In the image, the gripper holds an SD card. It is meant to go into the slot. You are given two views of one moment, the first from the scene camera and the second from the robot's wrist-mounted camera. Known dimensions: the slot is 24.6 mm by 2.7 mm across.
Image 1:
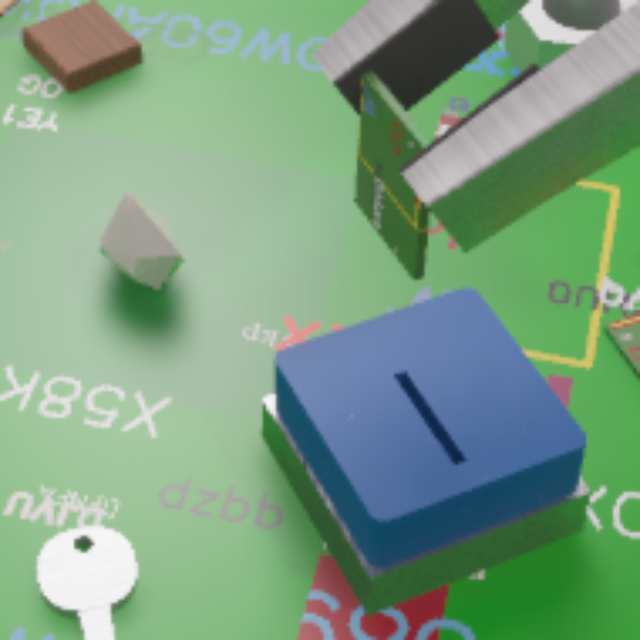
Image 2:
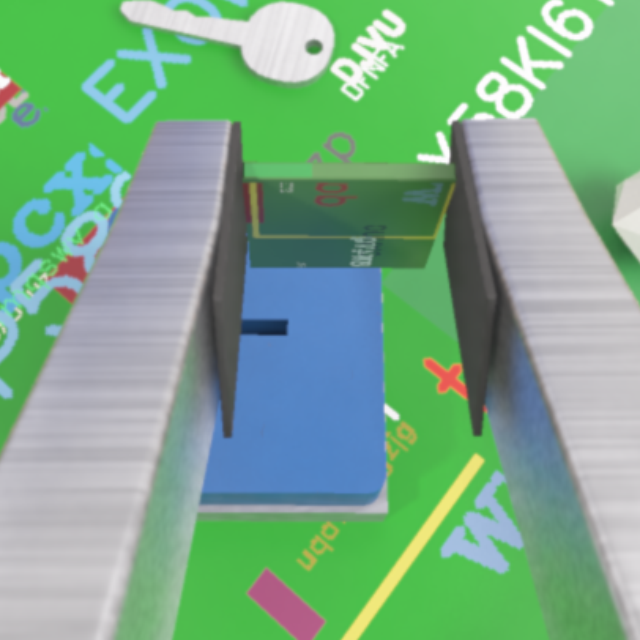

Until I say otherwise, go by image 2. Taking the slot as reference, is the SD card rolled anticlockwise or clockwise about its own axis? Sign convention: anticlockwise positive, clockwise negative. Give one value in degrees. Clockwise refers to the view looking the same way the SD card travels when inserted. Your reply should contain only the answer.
0.4

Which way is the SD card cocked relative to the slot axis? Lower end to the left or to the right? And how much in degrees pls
left, 0.9 degrees

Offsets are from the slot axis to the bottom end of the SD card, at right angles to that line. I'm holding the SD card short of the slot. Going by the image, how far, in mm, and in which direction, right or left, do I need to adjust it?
19.5 mm, left

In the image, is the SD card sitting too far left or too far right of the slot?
Right

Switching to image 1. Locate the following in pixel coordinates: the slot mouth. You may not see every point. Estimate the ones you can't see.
(429, 416)

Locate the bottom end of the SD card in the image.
(388, 239)

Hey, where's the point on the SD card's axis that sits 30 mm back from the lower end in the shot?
(398, 118)

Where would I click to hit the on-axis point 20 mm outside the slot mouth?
(436, 346)

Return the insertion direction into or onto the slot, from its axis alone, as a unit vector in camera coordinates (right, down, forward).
[-0.02, 0.77, 0.63]

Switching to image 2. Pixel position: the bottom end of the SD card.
(337, 261)

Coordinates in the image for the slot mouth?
(212, 326)

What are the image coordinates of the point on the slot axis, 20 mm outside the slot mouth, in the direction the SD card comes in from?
(201, 288)

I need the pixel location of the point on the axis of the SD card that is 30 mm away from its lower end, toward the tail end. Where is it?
(348, 177)

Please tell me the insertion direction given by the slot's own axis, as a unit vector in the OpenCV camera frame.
[-0.01, 0.47, 0.88]

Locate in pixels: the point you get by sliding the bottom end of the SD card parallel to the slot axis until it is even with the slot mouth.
(332, 323)

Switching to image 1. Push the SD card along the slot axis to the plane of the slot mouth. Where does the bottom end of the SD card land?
(379, 349)
